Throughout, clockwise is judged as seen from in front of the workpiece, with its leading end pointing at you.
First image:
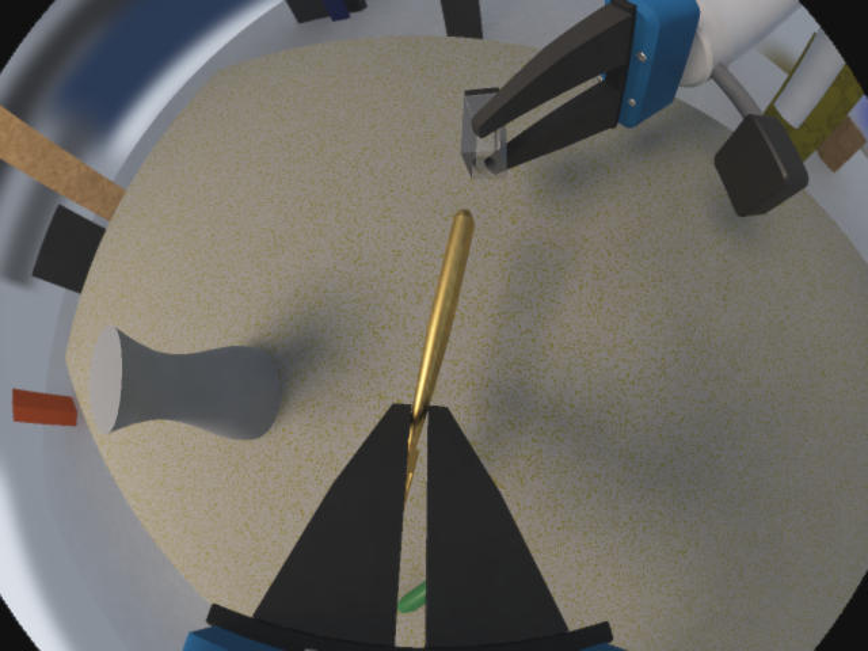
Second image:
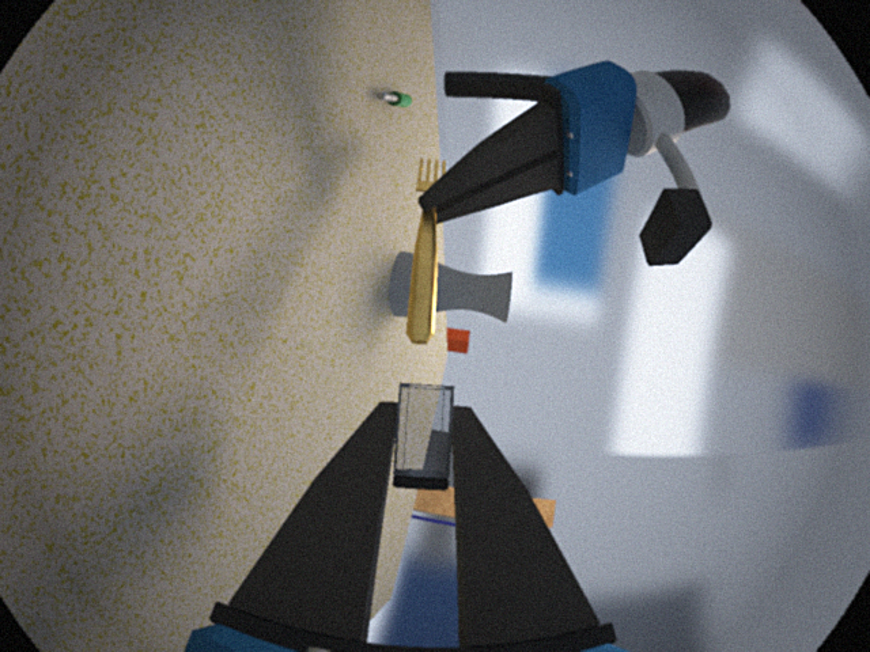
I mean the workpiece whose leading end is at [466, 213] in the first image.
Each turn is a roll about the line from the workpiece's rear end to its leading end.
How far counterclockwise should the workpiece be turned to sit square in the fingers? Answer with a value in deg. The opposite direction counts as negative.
24
